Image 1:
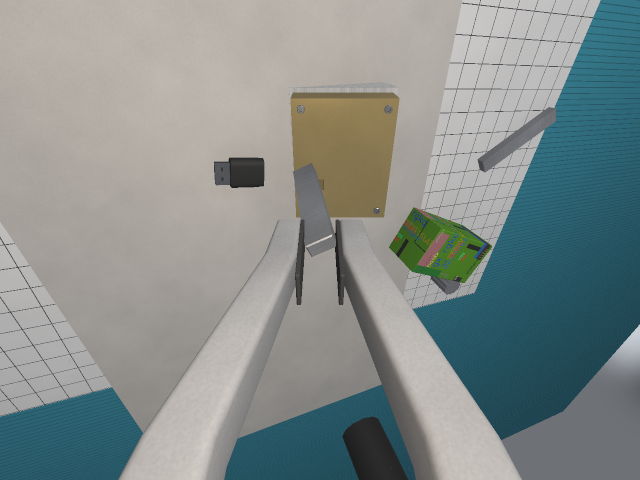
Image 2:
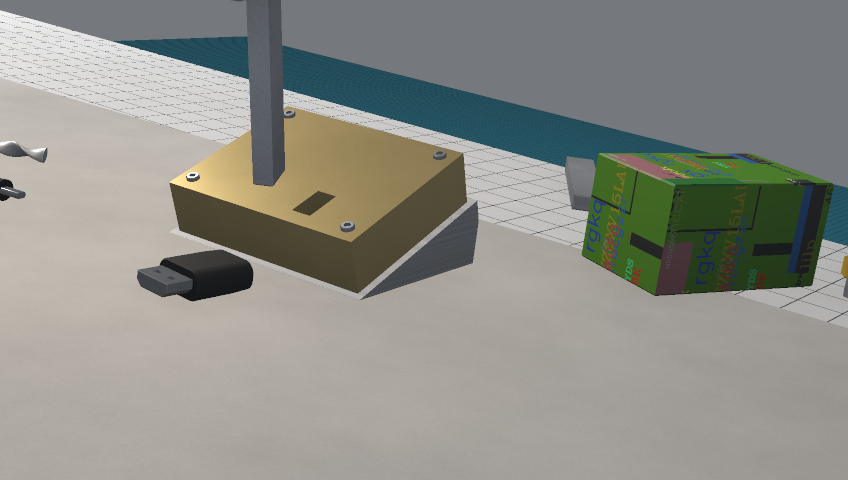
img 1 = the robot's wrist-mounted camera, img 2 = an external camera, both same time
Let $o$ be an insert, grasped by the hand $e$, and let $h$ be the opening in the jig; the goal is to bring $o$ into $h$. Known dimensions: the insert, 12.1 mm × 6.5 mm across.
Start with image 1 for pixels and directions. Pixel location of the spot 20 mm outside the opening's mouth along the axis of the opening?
(313, 199)
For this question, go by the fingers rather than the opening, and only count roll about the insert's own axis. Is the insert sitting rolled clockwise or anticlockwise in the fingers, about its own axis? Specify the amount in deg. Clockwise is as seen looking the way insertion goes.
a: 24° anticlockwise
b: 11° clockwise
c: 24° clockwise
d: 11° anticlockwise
a
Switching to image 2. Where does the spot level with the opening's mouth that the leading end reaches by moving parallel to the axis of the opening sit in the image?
(273, 201)
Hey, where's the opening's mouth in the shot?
(314, 203)
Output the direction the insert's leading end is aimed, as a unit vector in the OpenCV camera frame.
[-0.03, 0.89, 0.46]
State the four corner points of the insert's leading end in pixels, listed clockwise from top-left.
(266, 170), (283, 171), (272, 186), (255, 184)
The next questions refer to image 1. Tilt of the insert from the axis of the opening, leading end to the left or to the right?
Left
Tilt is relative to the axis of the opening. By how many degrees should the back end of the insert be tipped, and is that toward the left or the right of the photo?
8°, toward the left.
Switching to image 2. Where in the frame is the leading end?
(269, 178)
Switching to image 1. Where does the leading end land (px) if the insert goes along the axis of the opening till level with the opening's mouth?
(305, 166)
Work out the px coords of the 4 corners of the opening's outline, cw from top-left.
(303, 179), (323, 179), (323, 190), (303, 190)
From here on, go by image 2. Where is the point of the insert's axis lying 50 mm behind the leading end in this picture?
(264, 21)
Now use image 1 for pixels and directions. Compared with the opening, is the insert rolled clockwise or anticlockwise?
Anticlockwise
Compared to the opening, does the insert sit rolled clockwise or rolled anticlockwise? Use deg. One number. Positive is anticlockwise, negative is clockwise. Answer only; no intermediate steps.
24
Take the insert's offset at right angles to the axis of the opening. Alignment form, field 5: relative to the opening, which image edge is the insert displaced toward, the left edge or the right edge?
Left edge
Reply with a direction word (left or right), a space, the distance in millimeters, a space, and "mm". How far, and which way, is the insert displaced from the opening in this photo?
left 6.1 mm
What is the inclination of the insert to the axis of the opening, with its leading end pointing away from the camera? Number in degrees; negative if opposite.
-1
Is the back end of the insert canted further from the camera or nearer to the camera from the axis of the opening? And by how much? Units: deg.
Further, 1°
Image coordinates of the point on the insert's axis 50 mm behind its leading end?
(314, 216)
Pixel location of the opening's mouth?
(313, 184)
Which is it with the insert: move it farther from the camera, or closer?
Move it farther from the camera, 11.8 mm.
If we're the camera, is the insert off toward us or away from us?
toward us
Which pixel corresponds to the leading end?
(304, 171)
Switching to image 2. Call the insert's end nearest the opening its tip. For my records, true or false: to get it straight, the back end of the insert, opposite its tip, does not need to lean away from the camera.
True
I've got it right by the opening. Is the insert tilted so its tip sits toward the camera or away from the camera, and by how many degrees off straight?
Tip toward the camera, 4°
